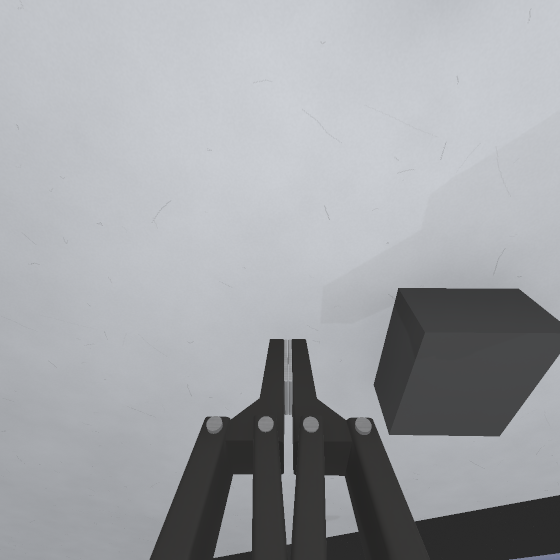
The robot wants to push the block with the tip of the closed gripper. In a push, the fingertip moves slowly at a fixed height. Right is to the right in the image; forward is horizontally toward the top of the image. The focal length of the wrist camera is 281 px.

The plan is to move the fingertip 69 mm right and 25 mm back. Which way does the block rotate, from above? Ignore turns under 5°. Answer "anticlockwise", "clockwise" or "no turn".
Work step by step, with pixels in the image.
The push goes from (287, 356) to (434, 395).
In the image, it goes mostly right.
The center of mass is at (450, 365). Projected to the push's height, it's at (453, 368).
The push's line passes below the center of mass.
Pushing right, below the center of mass, turns it counterclockwise.
Answer: anticlockwise

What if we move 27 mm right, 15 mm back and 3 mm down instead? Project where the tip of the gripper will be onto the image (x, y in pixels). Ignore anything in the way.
(345, 376)

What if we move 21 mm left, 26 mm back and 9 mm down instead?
(246, 378)
